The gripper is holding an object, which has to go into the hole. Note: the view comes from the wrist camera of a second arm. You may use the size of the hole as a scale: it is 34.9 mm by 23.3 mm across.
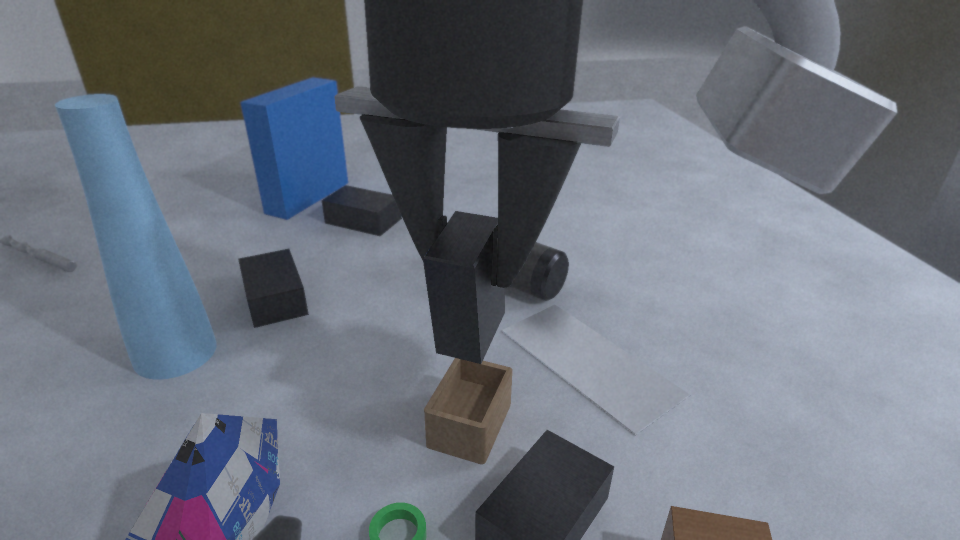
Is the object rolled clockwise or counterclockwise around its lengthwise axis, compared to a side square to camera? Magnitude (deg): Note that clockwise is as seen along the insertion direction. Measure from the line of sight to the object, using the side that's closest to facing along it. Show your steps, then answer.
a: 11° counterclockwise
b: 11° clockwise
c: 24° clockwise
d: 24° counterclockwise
Across its tip, its midline runs from (452, 328) to (491, 338)
Square to the camera, that would run from (450, 335) to (493, 331)
So it's rolled about 24° clockwise
So: c
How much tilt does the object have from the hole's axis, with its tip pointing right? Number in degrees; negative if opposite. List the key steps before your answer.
Tip at (471, 333)
50 mm back along its center line: (464, 239)
If it were straight, that would be at (472, 229)
The difference has a component of 7.7 px left
At about 2.66 px/mm, that's 7.7 / 2.66 = 2.9 mm
Its rear end leans asin(2.9 / 50) = 3° that way, so its tip points right
So: 3
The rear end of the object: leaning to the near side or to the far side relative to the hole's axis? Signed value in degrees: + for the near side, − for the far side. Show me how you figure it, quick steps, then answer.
If it were straight, the object would be seen about 52° from end-on
It's seen about 44° from end-on
Its rear end leans 52 - 44 = 8° to the near side, so its tip points to the far side
So: 8
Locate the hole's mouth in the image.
(470, 388)
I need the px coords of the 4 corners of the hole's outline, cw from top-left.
(460, 358), (506, 370), (481, 422), (430, 408)
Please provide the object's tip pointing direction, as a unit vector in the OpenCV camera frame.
[0.05, 0.77, 0.64]
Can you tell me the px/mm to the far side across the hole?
1.6
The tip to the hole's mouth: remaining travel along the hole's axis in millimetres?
30.5 mm
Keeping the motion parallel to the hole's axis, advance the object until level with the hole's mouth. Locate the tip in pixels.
(471, 386)
